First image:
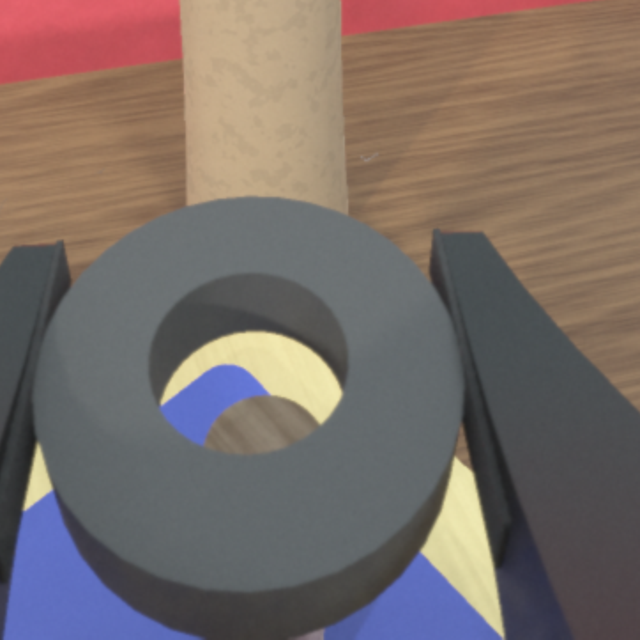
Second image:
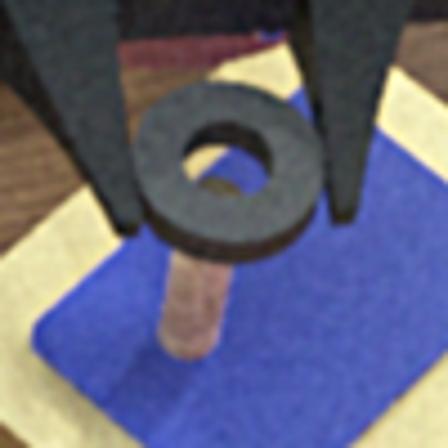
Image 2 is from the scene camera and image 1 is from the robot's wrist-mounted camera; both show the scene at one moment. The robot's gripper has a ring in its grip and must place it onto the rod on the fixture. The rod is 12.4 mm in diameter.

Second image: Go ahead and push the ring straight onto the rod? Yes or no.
Yes. It's lined up and straight, so slide it straight on.
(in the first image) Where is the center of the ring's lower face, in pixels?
[252, 414]
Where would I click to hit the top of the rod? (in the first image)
[265, 453]
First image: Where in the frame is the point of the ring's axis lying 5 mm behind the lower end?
[250, 383]
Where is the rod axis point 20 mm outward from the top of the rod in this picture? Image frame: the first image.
[259, 326]
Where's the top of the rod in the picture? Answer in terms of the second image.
[214, 202]
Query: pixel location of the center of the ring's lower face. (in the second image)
[223, 184]
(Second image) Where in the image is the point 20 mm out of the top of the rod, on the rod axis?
[225, 147]
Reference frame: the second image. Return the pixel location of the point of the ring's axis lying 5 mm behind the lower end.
[226, 170]
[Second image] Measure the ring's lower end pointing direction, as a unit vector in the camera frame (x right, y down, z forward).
[0.00, 0.58, 0.81]
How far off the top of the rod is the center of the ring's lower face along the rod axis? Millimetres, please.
6.6 mm
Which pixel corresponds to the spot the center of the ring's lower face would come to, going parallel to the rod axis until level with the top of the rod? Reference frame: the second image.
[219, 202]
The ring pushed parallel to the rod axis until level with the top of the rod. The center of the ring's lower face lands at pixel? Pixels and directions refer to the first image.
[254, 452]
